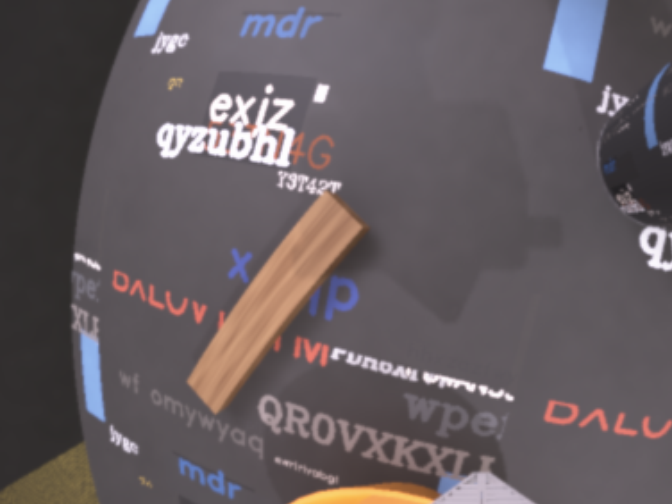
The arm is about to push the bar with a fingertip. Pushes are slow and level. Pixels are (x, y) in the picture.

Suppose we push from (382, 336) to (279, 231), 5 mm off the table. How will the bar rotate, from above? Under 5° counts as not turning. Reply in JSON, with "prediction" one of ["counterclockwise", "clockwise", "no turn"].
{"prediction": "counterclockwise"}
